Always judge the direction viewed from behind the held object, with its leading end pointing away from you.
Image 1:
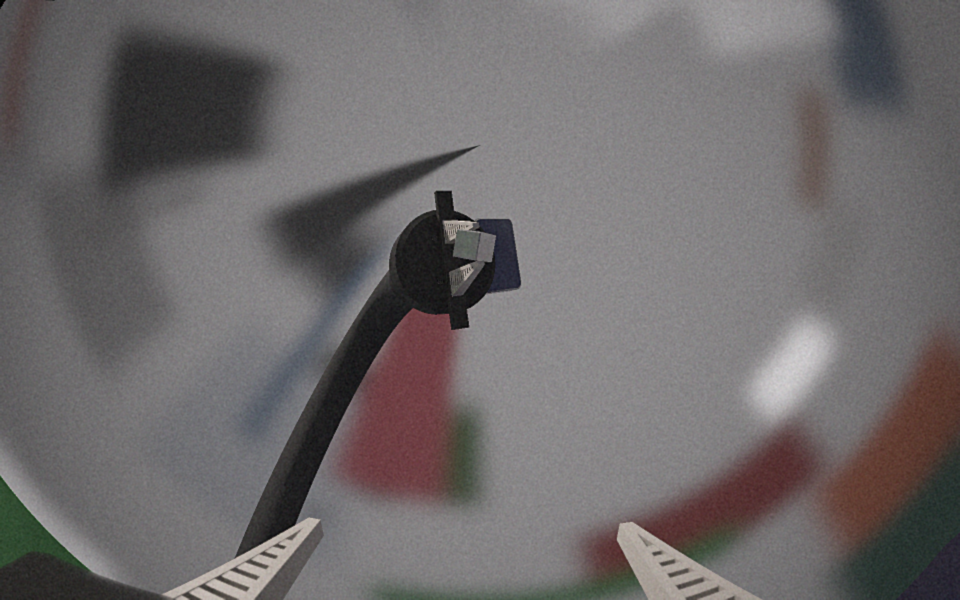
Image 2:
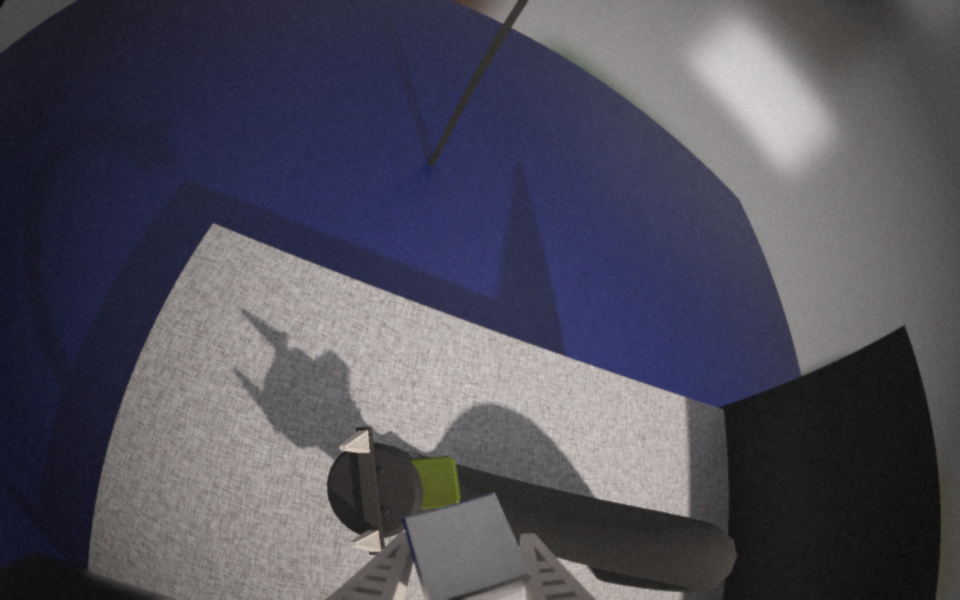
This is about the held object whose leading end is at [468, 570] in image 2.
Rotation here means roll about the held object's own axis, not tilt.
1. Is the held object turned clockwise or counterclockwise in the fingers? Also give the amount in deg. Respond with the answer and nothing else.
counterclockwise, 19°

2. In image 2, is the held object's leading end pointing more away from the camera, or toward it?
away

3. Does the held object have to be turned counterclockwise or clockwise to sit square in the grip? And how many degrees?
clockwise, 19°
